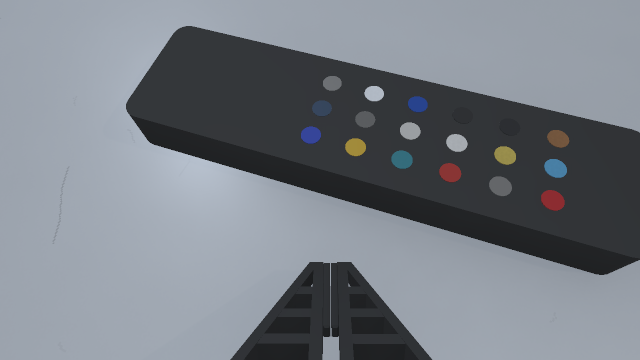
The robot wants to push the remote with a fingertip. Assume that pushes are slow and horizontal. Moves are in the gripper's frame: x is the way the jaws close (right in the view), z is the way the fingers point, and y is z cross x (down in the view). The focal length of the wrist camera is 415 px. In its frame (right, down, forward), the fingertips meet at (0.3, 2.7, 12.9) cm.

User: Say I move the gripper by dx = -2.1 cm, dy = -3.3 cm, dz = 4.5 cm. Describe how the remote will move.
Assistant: It slides, and turns clockwise by about 15° (seen from above).
